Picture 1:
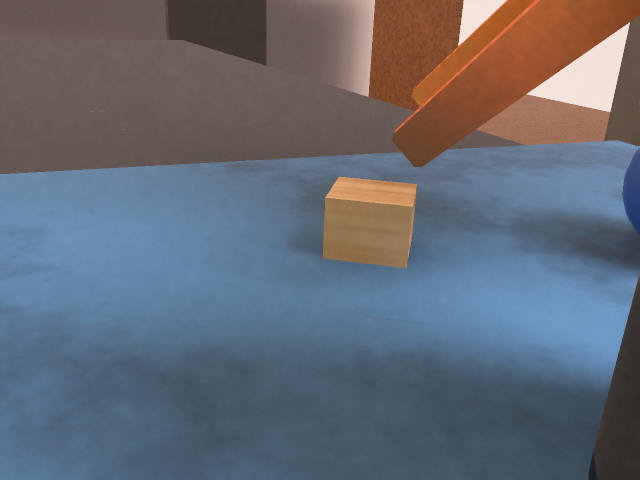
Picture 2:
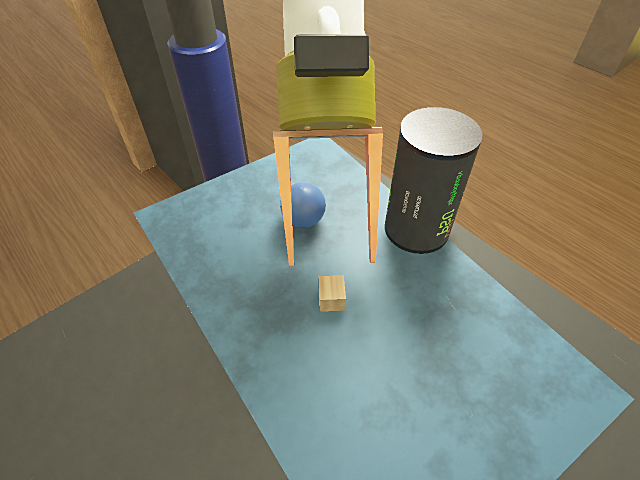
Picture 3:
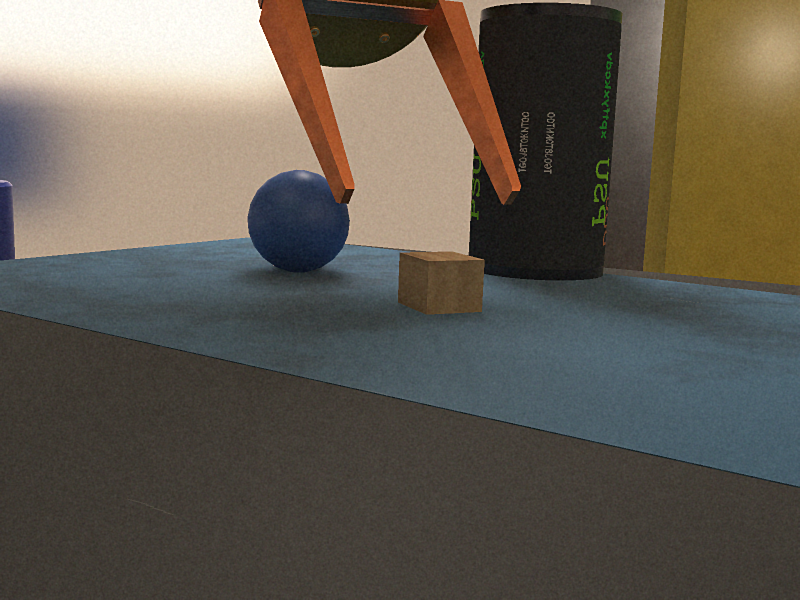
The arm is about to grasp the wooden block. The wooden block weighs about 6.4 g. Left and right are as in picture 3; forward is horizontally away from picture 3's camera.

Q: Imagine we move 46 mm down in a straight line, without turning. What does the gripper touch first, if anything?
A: The table
